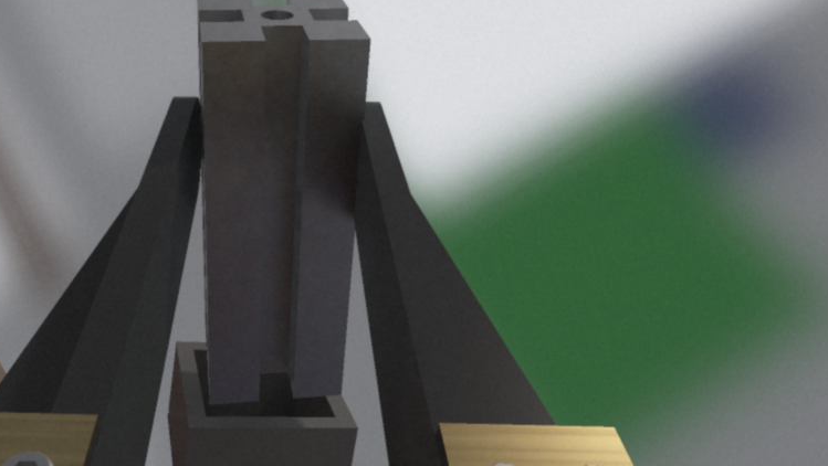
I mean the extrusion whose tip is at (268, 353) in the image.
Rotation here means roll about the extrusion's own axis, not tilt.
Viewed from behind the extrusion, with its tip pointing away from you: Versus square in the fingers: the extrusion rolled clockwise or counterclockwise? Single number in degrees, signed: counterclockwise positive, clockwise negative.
8

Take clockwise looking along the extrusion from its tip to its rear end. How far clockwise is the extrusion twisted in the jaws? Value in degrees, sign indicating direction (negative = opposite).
8

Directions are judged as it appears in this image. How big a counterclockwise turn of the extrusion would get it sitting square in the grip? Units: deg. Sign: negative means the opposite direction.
-8
